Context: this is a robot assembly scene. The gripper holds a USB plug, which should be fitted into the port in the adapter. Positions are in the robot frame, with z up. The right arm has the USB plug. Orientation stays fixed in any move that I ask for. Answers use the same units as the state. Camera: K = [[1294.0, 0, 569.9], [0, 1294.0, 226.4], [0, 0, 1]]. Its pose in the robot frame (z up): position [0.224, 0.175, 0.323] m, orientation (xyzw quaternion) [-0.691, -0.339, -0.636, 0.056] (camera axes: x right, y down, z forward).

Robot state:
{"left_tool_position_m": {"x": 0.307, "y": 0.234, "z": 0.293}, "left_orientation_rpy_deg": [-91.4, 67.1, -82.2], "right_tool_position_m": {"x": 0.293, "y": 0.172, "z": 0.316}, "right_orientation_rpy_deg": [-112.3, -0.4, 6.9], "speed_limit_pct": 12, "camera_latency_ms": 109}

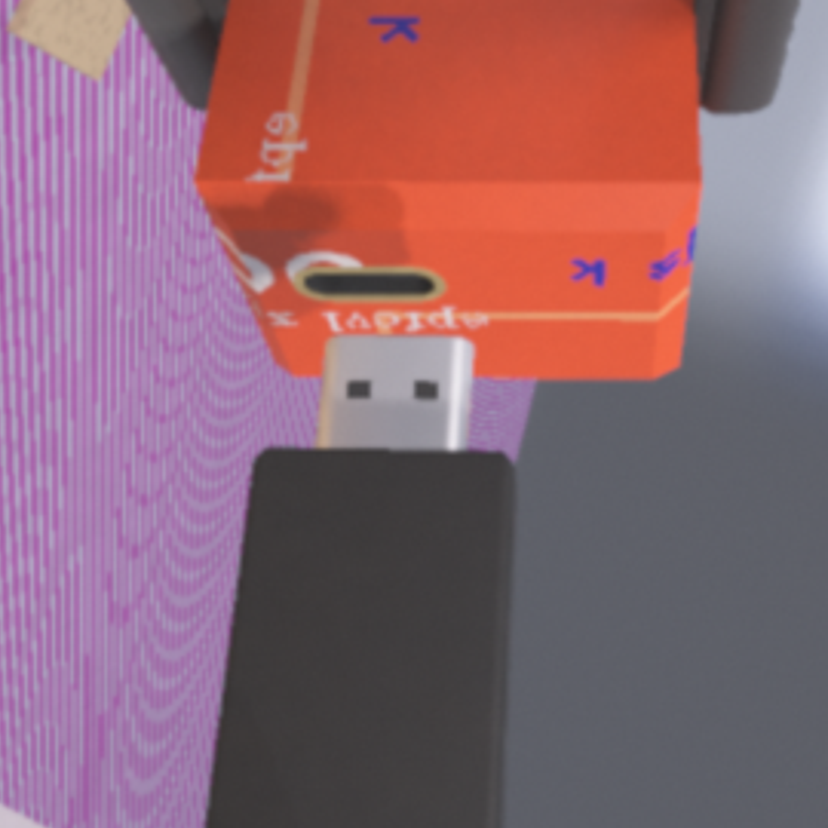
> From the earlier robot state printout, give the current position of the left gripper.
{"x": 0.307, "y": 0.234, "z": 0.293}

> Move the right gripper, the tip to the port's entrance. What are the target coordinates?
{"x": 0.305, "y": 0.180, "z": 0.308}
